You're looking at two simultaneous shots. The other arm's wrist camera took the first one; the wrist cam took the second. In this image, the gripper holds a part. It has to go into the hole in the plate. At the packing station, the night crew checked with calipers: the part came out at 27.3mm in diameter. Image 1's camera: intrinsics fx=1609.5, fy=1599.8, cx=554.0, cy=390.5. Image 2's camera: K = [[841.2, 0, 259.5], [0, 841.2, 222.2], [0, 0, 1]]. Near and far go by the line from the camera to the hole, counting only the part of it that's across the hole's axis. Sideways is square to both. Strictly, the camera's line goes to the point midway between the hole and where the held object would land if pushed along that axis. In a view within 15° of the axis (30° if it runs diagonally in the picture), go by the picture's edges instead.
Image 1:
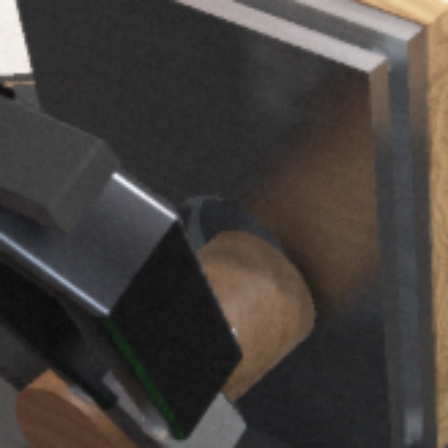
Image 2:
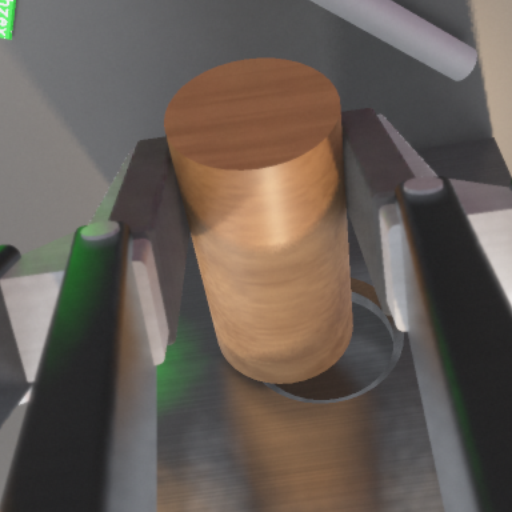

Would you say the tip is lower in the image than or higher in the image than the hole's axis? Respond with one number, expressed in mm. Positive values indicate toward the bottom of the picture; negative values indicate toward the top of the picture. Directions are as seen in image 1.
7.3
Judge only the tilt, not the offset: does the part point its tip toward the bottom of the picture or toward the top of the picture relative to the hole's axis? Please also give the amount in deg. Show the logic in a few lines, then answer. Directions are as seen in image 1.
Tip at (261, 287)
50 mm back along its center line: (89, 432)
If it were straight, that would be at (93, 437)
The difference has a component of 6.2 px toward the top of the picture
At about 5.48 px/mm, that's 6.2 / 5.48 = 1.1 mm
Its back end leans asin(1.1 / 50) = 1° that way, so its tip points toward the bottom of the picture
Final answer: 1 deg down
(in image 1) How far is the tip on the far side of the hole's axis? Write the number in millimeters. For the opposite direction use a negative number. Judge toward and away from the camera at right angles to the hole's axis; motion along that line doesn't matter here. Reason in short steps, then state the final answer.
Image 1: tip at (261, 287), hole at (236, 261)
Image 2: tip at (284, 325), hole at (323, 334)
Let g be the gap along the axis, d the offset away from image 1's camera, and s the offset downward in image 1
s ≈ 7.3 mm
In image 1 it looks -0.3 mm out along the axis: 0.83 g + 0.56 d - 0.01 s = -0.3
In image 2 it looks -7.4 mm across the axis (right is positive): 0.6 d - 0.8 s = -7.4
Solving: g = 1.5 mm, d = -2.6 mm
Final answer: -2.6
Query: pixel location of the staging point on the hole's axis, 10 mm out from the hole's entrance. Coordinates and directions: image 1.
(204, 288)
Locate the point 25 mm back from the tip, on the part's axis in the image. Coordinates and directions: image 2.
(271, 241)
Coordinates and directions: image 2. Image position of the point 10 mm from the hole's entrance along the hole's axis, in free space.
(319, 302)
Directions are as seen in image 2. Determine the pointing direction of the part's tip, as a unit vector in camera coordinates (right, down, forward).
[0.11, 0.69, 0.71]
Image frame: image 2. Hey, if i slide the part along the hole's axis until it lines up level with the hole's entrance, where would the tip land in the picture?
(285, 330)
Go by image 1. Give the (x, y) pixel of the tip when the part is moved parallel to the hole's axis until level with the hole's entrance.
(265, 283)
